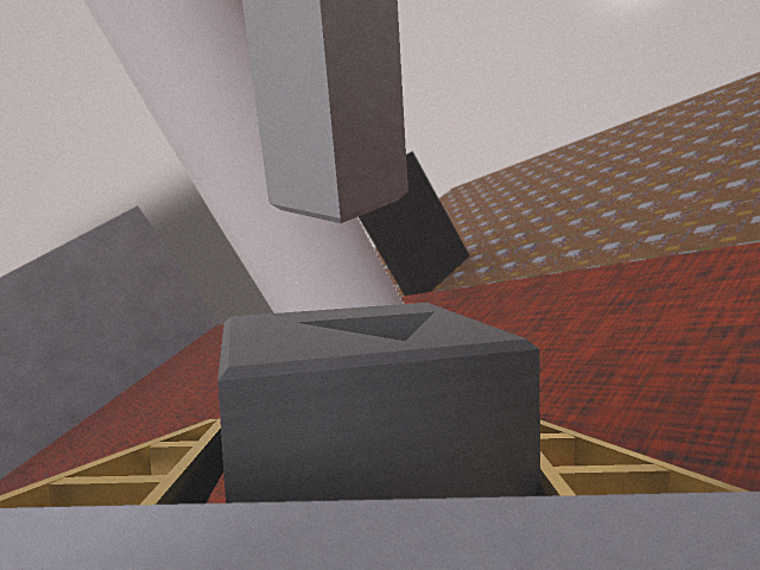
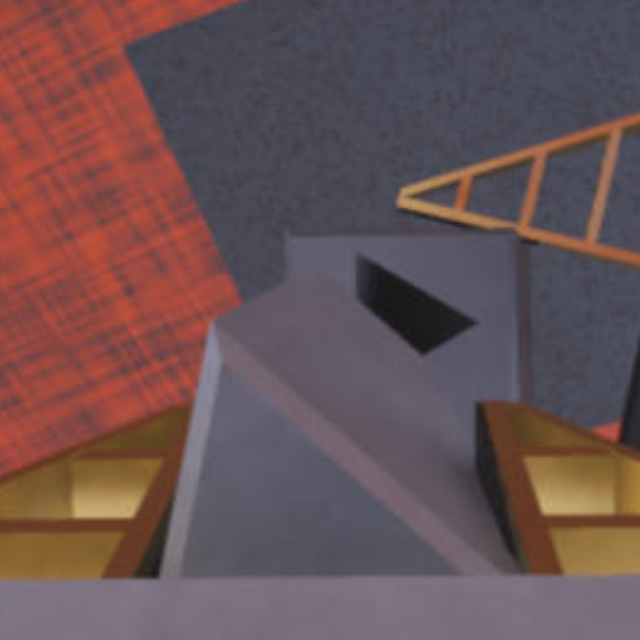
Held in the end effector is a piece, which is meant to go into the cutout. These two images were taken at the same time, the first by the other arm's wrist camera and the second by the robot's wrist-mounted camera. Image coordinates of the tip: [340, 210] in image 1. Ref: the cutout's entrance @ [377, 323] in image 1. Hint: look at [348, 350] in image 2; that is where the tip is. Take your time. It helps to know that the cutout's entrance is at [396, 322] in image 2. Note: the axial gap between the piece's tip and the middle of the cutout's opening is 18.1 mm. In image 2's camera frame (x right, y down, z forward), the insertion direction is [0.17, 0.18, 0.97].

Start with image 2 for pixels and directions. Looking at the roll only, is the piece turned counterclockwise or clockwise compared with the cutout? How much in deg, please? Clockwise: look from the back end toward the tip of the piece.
Clockwise, 11 deg
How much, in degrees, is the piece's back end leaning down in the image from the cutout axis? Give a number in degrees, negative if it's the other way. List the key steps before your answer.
Tip at [348, 350]
50 mm back along its center line: [335, 396]
If it were straight, that would be at [258, 356]
The difference has a component of 40.0 px down in the image
At about 9.08 px/mm, that's 40.0 / 9.08 = 4.4 mm
Its back end leans asin(4.4 / 50) = 5° that way, so its tip points up in the image
So: 5
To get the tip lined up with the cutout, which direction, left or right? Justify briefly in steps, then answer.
Tip at [348, 350], cutout at [396, 322]
Gap along the axis ≈ 18.1 mm
Pushed straight in, it lands at [369, 349]
Its miss has a component of 26.2 px left
Scale that way ≈ 5.72 px/mm
Offset = 26.2 / 5.72 = 4.6 mm
So: Right
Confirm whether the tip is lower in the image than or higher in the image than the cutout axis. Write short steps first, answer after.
Tip at [348, 350], cutout at [396, 322]
Gap along the axis ≈ 18.1 mm
Pushed straight in, it lands at [369, 349]
Its miss has a component of 26.5 px down in the image
Scale that way ≈ 5.89 px/mm
Offset = 26.5 / 5.89 = 4.5 mm
So: Lower
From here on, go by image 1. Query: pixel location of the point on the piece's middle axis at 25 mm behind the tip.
[324, 43]
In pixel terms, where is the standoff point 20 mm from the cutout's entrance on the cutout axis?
[373, 196]
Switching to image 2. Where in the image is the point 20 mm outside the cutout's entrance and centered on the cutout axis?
[375, 321]
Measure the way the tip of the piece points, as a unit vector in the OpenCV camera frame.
[-0.01, 0.10, 1.00]
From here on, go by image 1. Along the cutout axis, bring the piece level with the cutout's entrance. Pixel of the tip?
[344, 321]
